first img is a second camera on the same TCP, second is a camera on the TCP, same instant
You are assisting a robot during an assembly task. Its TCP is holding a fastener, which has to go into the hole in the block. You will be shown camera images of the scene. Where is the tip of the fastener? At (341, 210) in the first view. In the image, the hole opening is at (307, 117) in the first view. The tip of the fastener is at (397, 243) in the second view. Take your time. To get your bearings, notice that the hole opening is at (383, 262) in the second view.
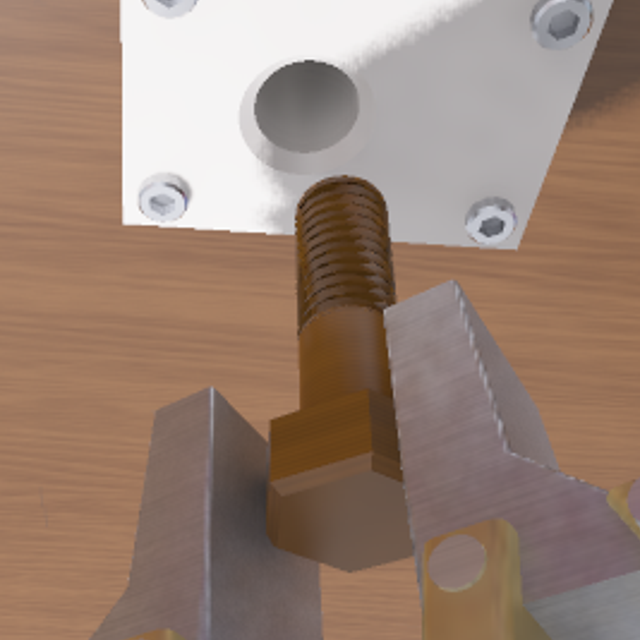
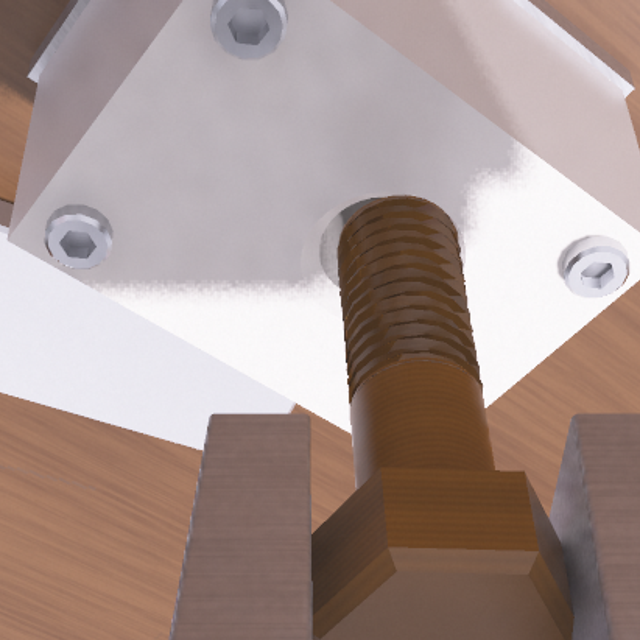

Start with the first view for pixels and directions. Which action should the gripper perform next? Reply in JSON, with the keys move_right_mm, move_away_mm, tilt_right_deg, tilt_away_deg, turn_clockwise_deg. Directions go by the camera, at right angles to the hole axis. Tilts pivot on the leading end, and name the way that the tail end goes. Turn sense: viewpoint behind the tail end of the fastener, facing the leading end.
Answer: {"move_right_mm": -3.4, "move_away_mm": -8.2, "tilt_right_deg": 1, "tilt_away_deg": 0, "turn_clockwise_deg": 0}
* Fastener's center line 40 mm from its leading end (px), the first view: (355, 459)
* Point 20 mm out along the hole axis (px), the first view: (313, 221)
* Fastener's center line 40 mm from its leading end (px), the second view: (434, 557)
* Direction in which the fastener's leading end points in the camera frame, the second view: [-0.03, -0.78, 0.62]
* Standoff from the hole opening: 8.6 mm
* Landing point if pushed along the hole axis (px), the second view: (392, 190)
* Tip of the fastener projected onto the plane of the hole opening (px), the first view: (337, 168)
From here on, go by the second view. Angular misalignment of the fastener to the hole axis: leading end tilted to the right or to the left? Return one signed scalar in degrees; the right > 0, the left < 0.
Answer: -1
